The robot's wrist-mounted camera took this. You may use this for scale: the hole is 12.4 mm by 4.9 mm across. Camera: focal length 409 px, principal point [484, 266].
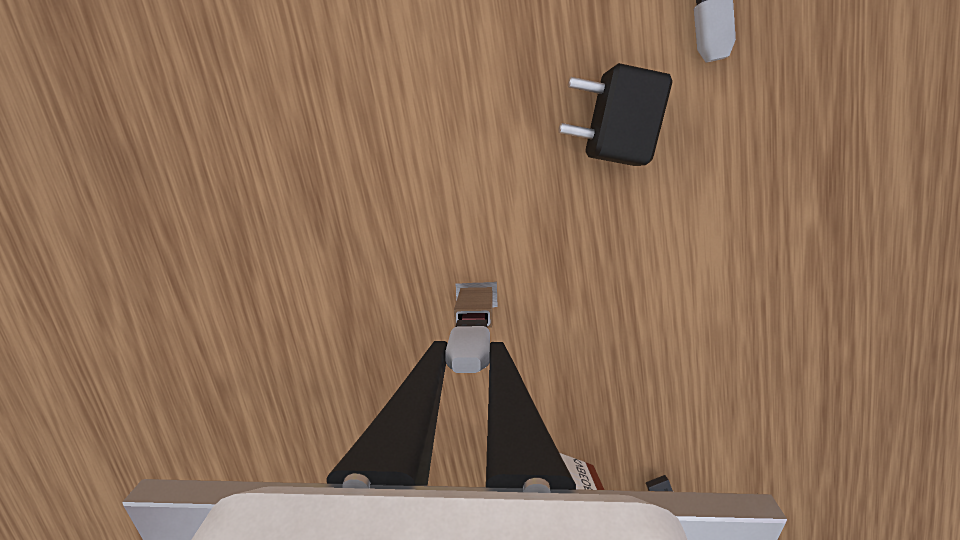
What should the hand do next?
It's lined up and straight, so guide it straight in.
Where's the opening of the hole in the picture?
[473, 318]
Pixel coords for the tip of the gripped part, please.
[472, 324]
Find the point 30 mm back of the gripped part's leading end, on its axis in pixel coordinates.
[467, 357]
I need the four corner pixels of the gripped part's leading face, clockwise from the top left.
[456, 320], [487, 319], [487, 329], [457, 330]
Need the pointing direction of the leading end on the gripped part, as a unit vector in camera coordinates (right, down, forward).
[0.02, -0.22, 0.98]
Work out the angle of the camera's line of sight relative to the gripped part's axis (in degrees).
21°
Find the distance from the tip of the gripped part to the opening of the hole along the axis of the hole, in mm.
7.0 mm
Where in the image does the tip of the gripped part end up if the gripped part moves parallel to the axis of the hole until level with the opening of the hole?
[473, 318]
